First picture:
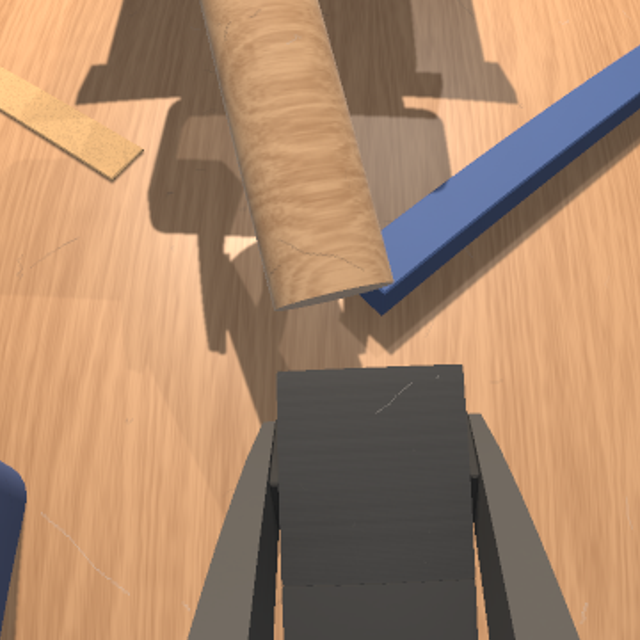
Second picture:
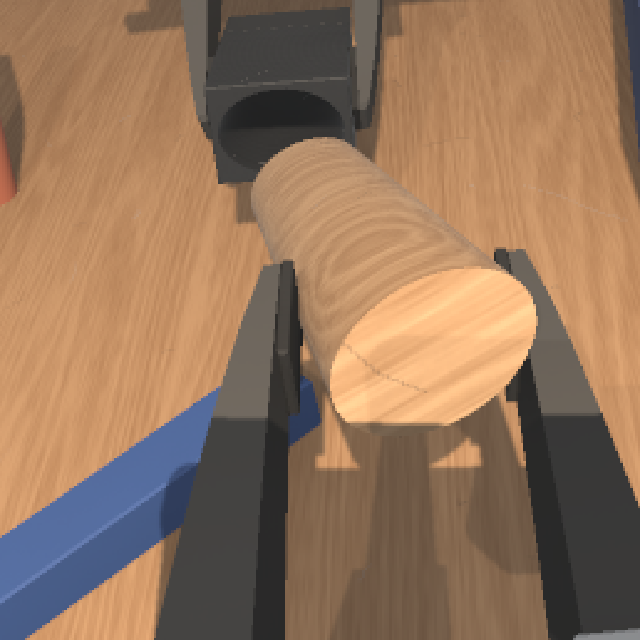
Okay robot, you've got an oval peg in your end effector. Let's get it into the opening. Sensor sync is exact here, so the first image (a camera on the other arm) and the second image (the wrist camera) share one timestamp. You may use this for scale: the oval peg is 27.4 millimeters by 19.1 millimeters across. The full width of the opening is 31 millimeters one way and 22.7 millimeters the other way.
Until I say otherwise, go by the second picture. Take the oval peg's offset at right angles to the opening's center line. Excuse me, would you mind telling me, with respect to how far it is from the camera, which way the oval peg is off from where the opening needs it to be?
Too far from the camera

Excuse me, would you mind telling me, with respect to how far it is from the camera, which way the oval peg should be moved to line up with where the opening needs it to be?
Nearer the camera

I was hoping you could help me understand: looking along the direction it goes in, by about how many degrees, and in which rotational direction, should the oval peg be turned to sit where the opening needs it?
22° clockwise

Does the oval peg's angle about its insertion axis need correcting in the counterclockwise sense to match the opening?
No.

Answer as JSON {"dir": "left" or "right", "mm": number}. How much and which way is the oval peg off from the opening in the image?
{"dir": "right", "mm": 7.4}

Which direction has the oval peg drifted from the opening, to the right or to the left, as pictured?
It has drifted to the right.

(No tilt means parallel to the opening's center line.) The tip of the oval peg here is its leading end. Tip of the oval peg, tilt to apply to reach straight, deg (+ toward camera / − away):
19°

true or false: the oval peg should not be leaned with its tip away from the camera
true

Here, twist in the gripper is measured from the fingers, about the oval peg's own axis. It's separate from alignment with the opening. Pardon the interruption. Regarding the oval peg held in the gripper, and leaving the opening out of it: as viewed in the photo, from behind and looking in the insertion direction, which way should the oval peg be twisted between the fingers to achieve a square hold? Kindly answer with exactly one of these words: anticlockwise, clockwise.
clockwise

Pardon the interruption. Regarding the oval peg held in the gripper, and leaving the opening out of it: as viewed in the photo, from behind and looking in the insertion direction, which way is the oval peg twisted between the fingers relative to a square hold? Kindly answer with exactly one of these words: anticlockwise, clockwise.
anticlockwise

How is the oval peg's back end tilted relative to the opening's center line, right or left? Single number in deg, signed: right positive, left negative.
8

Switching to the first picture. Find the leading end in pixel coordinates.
(335, 296)

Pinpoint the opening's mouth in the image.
(370, 384)

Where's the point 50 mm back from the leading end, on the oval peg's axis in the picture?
(281, 85)

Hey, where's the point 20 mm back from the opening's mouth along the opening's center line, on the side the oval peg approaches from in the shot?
(366, 291)

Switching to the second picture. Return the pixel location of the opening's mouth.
(281, 132)

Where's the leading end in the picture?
(306, 184)

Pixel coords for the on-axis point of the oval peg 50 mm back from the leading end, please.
(345, 235)

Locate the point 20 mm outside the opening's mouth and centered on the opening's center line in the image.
(275, 170)

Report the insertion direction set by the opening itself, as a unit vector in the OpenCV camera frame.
[-0.02, -0.58, 0.82]

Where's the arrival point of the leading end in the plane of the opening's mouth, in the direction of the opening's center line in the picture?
(310, 143)

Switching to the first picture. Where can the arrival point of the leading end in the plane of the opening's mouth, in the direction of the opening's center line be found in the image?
(338, 390)

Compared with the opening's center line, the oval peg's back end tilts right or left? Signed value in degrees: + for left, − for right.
12

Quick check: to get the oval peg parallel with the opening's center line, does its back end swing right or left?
right
